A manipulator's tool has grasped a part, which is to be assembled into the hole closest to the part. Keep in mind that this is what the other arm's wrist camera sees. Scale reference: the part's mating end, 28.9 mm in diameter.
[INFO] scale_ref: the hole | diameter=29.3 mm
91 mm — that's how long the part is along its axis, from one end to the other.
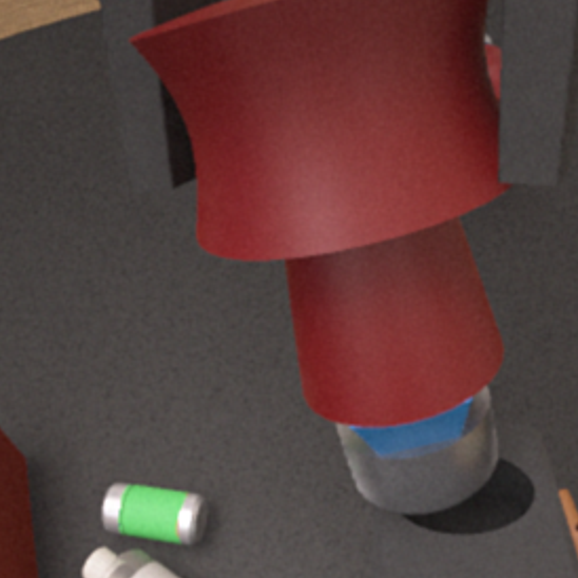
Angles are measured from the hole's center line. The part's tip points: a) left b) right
b

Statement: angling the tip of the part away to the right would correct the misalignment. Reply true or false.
false

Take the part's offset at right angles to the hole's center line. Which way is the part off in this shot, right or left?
It's off to the left.

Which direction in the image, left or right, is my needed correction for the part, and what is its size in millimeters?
Right, 7.3 mm

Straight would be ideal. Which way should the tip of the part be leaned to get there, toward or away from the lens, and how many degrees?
Toward the lens, 8°

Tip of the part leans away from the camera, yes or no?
Yes
